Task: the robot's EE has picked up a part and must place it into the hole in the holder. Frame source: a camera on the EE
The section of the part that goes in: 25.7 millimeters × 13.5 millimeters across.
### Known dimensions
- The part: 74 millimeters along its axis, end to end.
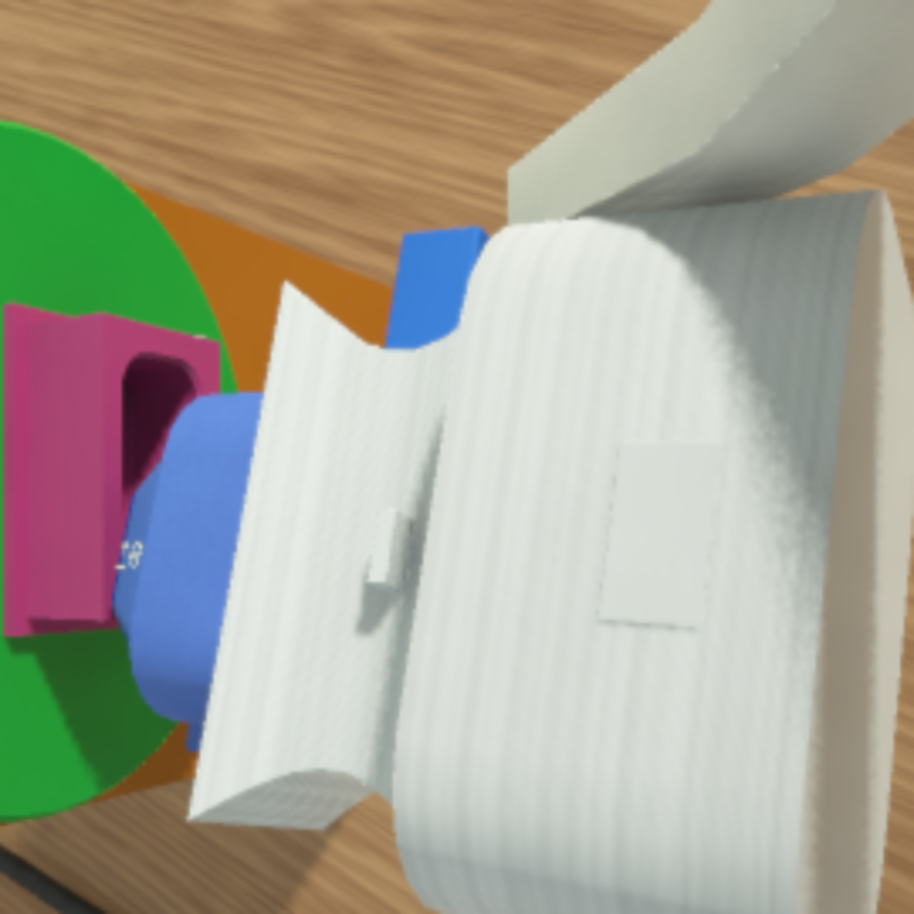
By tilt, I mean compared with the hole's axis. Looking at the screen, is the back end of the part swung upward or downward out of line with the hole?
downward

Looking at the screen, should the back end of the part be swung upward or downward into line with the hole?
upward

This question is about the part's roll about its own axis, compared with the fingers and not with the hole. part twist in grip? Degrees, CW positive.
+12.9°

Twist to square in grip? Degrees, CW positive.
-12.9°

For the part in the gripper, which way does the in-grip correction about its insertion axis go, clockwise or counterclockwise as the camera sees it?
counterclockwise

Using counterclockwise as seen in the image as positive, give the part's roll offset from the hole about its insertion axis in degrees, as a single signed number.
-12.9

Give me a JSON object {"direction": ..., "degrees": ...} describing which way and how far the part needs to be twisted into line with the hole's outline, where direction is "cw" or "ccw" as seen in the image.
{"direction": "ccw", "degrees": 12.9}

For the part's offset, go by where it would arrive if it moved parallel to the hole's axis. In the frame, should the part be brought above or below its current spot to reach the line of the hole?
Above

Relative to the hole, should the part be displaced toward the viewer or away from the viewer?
Away from the viewer
